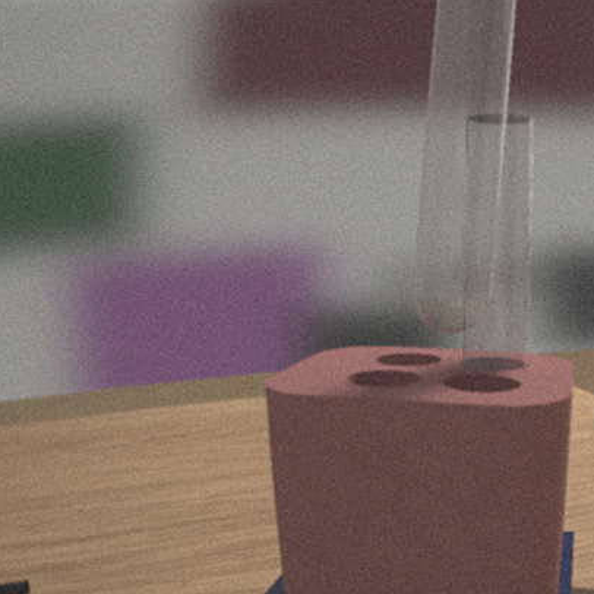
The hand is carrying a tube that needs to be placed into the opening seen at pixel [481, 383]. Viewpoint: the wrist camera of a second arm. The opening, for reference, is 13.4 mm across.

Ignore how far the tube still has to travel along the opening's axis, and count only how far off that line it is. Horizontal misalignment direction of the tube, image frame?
left
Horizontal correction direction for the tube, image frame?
right
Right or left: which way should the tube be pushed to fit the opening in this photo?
It should be pushed to the right.
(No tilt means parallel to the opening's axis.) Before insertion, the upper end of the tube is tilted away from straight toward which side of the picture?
Right
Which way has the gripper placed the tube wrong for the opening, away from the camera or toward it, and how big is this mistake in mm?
Toward the camera, 3.8 mm.
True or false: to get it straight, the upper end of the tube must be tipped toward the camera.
True
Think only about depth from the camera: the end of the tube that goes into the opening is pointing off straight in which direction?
Toward the camera
